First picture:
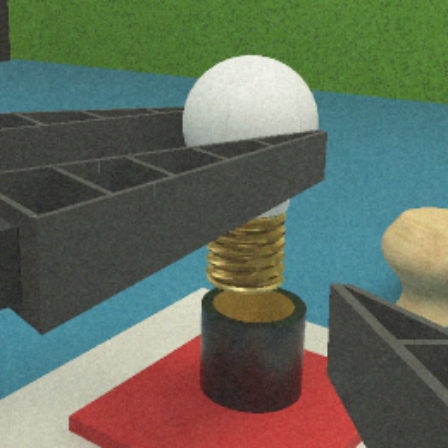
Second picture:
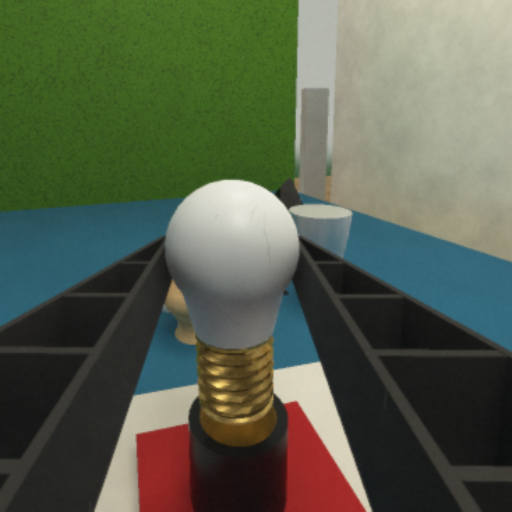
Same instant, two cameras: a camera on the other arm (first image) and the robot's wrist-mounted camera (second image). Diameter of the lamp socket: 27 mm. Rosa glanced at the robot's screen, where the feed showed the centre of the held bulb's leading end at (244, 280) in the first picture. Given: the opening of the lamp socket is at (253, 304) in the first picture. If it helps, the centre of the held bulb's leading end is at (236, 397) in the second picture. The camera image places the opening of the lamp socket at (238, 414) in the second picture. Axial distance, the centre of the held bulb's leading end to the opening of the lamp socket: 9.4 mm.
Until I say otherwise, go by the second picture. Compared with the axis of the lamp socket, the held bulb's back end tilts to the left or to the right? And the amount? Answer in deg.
Left, 1 degree

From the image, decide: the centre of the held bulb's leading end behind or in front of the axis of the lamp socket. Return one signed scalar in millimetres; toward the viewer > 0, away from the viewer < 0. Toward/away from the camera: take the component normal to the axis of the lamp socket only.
3.8

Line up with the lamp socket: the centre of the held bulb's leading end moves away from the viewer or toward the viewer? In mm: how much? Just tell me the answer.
Away, 3.8 mm

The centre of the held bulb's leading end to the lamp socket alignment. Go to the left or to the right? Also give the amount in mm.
Right, 0.7 mm
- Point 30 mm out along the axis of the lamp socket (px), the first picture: (256, 220)
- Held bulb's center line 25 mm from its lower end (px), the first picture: (246, 208)
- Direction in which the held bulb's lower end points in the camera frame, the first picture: [0.01, 0.97, 0.25]
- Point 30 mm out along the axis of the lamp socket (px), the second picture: (238, 335)
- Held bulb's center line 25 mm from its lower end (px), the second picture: (234, 329)
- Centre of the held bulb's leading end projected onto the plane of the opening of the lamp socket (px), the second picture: (236, 422)
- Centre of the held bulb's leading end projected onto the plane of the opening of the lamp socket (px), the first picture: (243, 306)

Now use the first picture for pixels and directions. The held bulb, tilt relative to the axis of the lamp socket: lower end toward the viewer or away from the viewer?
Toward

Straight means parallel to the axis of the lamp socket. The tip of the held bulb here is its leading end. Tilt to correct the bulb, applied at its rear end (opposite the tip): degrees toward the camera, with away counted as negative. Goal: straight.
2°

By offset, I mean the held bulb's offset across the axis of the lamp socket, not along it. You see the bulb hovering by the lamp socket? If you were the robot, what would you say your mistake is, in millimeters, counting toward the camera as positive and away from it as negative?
+2.0 mm

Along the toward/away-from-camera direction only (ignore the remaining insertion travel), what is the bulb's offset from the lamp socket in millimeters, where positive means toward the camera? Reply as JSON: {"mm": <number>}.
{"mm": 2.0}
